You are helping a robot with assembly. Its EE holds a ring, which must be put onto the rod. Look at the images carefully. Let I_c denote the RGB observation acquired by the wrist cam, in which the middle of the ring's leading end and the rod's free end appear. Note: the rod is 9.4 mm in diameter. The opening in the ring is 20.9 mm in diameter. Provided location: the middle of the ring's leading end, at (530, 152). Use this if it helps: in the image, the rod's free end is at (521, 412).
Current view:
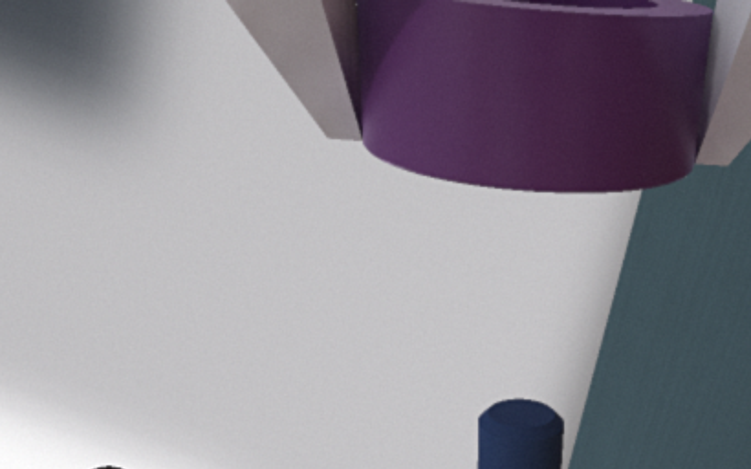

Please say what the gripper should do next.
It's lined up and straight, so guide it straight on.
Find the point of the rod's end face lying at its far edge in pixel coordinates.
(522, 398)
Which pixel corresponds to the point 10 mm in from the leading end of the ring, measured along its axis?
(535, 31)
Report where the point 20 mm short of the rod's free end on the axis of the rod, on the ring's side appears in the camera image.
(528, 226)
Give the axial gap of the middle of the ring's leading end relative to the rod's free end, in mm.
27.2 mm
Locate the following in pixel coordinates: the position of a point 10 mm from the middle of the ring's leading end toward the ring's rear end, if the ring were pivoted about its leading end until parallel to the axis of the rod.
(534, 31)
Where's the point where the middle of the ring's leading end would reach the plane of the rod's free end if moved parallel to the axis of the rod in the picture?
(521, 420)
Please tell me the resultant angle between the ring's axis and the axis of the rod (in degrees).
0°
